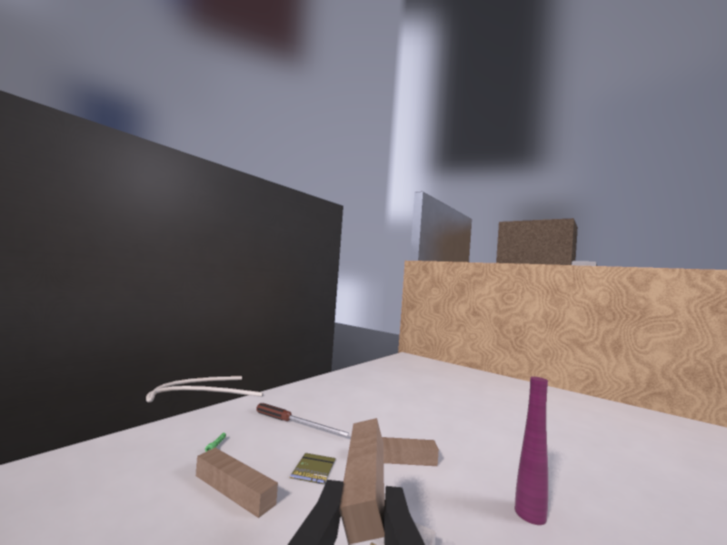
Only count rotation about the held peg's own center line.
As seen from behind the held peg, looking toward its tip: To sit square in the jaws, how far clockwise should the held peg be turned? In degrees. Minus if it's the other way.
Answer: 18.6
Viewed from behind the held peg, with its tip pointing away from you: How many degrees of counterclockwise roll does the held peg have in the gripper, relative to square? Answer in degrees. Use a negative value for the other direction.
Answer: 18.6
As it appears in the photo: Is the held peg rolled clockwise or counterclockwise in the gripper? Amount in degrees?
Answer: 18.6° counterclockwise
